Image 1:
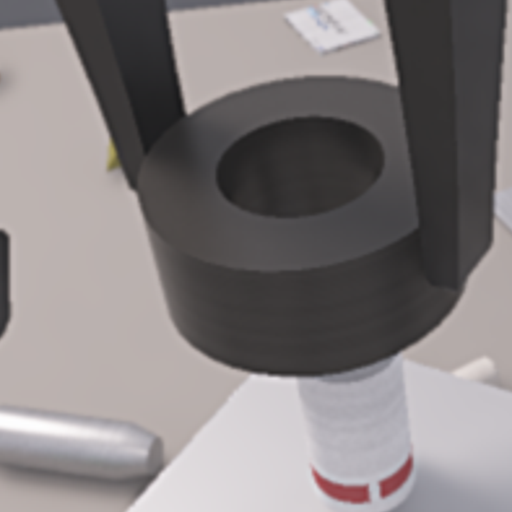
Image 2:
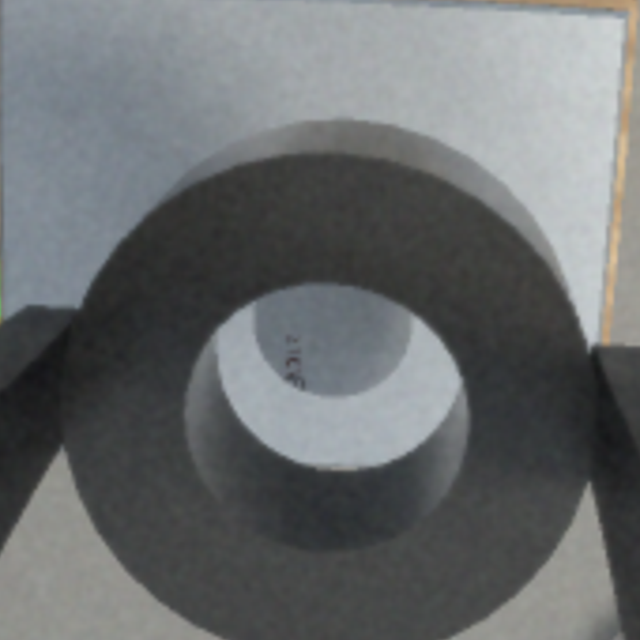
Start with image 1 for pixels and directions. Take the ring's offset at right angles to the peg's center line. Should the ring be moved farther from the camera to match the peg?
Yes

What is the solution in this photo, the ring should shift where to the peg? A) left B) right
B

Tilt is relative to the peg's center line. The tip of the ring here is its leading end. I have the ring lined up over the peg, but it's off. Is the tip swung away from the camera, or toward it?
Away from the camera.

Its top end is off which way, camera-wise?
Toward the camera.

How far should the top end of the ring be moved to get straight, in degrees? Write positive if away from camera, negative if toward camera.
+2°
